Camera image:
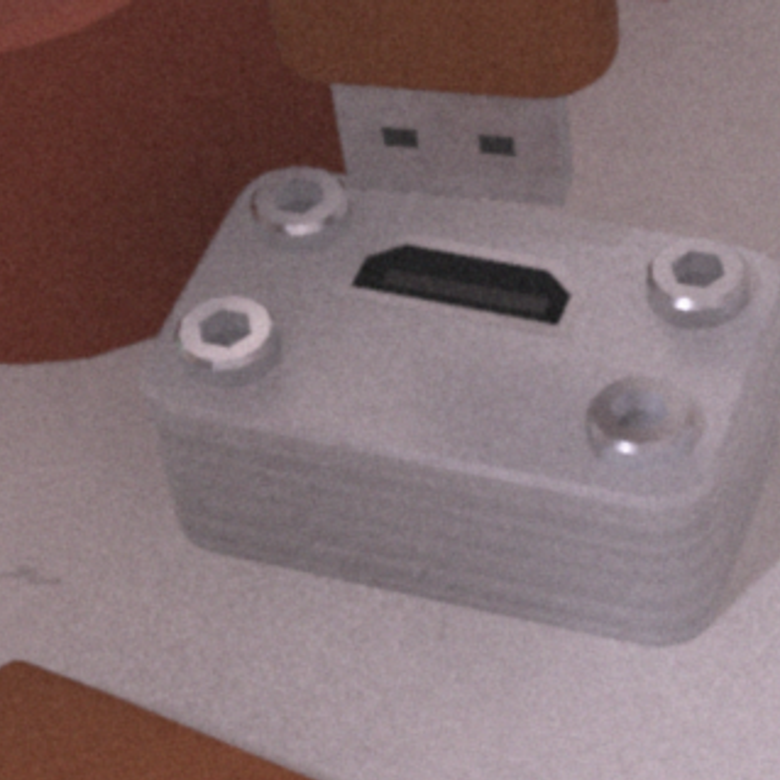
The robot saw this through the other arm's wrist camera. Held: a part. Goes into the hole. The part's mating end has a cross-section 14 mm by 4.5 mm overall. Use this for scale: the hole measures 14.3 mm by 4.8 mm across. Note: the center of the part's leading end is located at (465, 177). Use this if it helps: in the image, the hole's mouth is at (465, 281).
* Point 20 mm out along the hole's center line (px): (436, 12)
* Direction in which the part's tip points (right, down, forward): [0.07, 0.57, 0.82]
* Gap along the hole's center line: 0.0064 m
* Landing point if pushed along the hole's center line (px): (473, 257)
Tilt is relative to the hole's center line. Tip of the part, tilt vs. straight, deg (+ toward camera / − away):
2.5°
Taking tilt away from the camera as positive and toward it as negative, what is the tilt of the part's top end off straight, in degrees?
+2.5°
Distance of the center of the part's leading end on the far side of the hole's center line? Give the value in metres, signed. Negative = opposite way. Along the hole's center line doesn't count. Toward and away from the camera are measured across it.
0.0023
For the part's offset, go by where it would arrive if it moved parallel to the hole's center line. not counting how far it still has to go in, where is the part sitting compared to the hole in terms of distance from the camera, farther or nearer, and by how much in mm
farther, 2.3 mm
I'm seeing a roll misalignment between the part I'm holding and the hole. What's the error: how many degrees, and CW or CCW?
5.0° CCW
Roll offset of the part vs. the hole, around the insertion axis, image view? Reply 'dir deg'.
ccw 5.0
